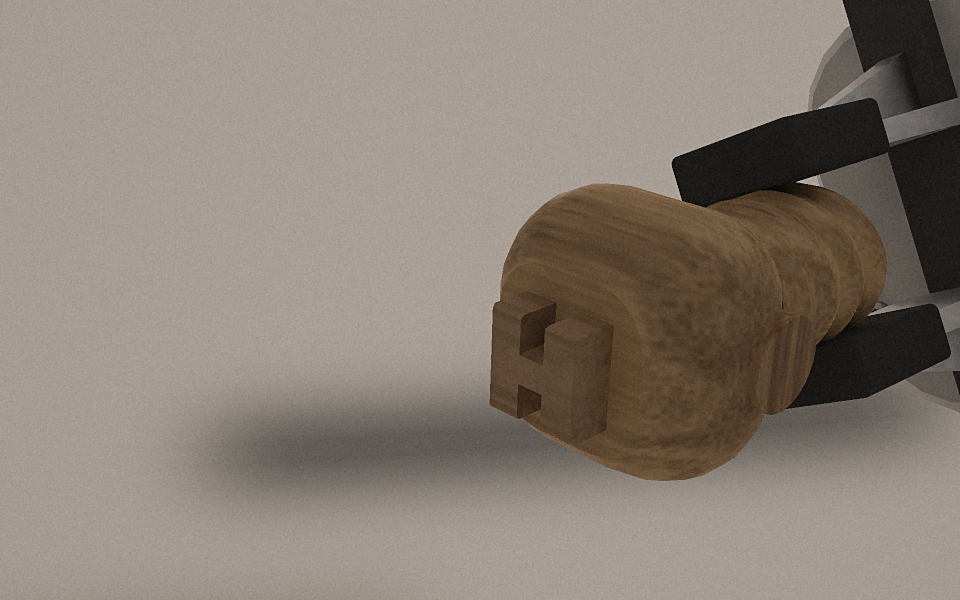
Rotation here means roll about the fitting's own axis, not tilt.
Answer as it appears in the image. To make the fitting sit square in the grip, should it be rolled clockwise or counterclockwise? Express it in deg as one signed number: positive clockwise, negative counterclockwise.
-28.7
